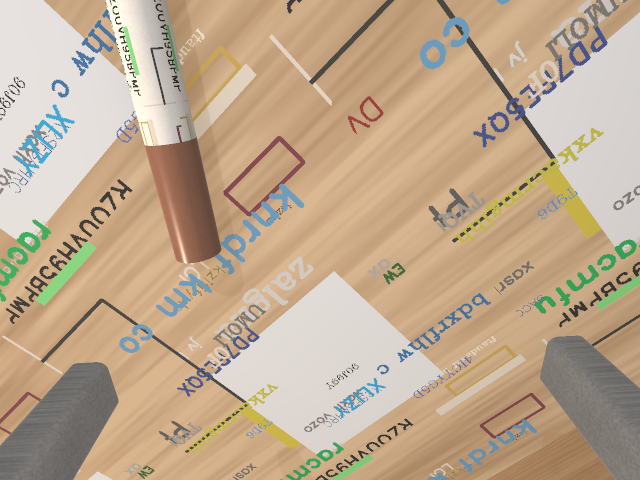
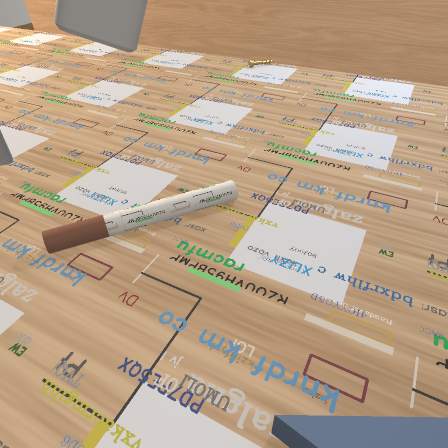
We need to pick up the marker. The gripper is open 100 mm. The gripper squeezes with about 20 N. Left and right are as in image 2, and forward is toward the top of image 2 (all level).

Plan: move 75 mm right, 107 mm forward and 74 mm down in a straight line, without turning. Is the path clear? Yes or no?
No
